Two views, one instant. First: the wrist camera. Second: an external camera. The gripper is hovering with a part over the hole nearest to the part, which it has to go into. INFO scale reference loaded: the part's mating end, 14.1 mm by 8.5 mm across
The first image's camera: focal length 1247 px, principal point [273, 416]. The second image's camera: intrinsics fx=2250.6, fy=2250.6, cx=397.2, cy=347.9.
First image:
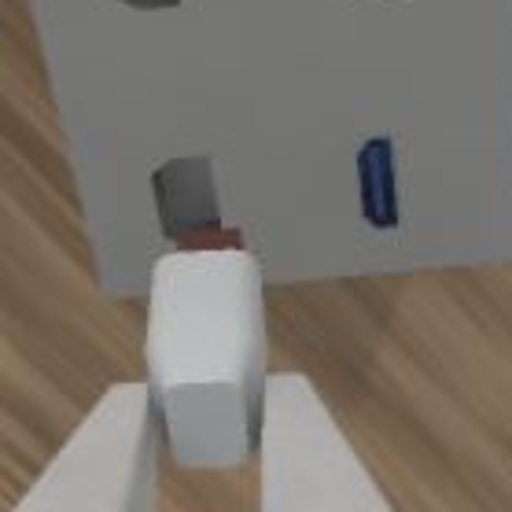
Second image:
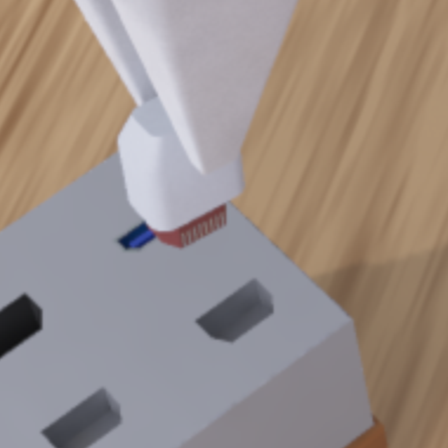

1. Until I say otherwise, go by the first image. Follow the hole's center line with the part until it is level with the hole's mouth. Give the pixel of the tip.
[228, 191]
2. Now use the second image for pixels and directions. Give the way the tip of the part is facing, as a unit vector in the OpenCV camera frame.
[0.04, 0.64, 0.77]
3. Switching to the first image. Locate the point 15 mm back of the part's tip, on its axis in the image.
[210, 344]
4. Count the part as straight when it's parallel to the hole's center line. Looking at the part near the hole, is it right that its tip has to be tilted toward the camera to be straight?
No
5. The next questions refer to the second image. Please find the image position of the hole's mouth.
[238, 313]
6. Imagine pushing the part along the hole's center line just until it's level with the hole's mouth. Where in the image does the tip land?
[213, 297]
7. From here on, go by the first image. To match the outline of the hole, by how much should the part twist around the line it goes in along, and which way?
Anticlockwise, 4°.
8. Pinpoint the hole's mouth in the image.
[186, 203]
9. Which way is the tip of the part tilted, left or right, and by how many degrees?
Left, 5 degrees
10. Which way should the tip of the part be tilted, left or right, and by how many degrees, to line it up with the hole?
Right, 5 degrees
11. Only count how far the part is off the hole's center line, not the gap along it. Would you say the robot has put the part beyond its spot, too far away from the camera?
No
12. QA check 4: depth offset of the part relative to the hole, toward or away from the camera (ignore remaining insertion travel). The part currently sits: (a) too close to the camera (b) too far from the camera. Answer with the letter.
a
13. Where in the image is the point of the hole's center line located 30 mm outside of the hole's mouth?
[162, 310]
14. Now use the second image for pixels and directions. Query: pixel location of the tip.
[192, 224]
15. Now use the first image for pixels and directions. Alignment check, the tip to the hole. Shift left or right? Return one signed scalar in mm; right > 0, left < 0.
-5.7
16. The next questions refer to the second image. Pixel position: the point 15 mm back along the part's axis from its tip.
[183, 168]
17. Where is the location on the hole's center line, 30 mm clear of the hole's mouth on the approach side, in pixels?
[213, 221]
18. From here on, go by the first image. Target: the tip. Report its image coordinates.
[213, 273]
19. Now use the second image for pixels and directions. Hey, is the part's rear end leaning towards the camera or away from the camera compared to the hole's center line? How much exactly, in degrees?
away, 5°
